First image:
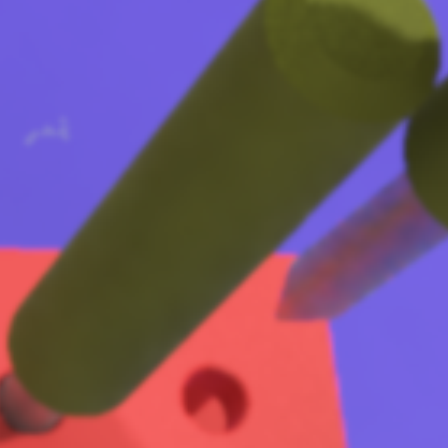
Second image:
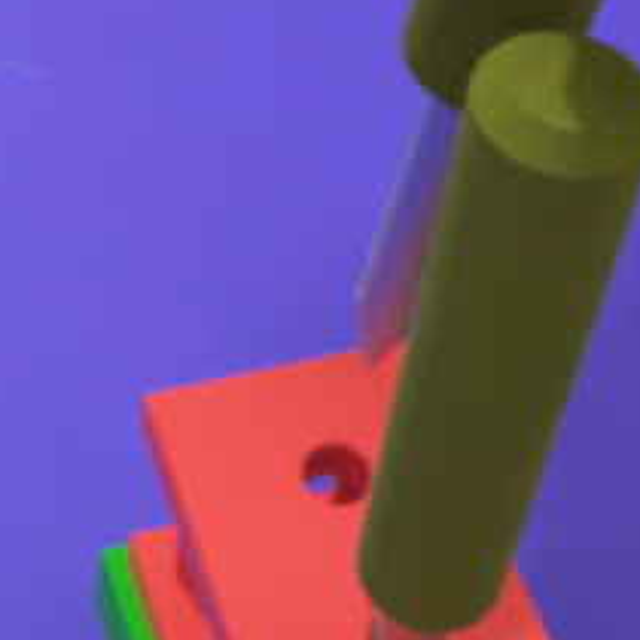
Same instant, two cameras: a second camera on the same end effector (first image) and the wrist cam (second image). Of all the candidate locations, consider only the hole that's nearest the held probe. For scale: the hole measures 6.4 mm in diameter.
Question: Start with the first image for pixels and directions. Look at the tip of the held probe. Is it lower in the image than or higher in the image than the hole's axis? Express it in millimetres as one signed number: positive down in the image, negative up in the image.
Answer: -0.2
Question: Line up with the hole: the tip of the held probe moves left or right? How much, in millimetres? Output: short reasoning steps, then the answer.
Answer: Leading end at [278, 316], hole at [215, 399]
Gap along the axis ≈ 20.1 mm
Pushed straight in, it lands at [196, 394]
Its miss has a component of 19.3 px left
Scale that way ≈ 10.23 px/mm
Offset = 19.3 / 10.23 = 1.9 mm
Answer: right, 1.9 mm
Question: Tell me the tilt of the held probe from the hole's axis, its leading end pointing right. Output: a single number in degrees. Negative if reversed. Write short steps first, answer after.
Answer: Leading end at [278, 316]
30 mm back along its center line: [428, 202]
If it were straight, that would be at [433, 171]
The difference has a component of 5.3 px left
At about 12.51 px/mm, that's 5.3 / 12.51 = 0.4 mm
Its rear end leans asin(0.4 / 30) = 1° that way, so its leading end points right
Answer: +1
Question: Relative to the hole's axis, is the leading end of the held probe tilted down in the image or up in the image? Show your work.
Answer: Leading end at [278, 316]
30 mm back along its center line: [428, 202]
If it were straight, that would be at [433, 171]
The difference has a component of 30.9 px down in the image
At about 12.43 px/mm, that's 30.9 / 12.43 = 2.5 mm
Its rear end leans asin(2.5 / 30) = 5° that way, so its leading end points up in the image
Answer: up
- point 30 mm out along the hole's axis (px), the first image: [346, 278]
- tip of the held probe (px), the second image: [369, 364]
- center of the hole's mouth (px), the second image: [338, 473]
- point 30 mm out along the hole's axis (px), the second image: [381, 276]
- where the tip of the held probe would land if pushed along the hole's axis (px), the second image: [340, 491]
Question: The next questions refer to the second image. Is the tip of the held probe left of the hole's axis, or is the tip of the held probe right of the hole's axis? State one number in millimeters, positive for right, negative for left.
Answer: +0.6
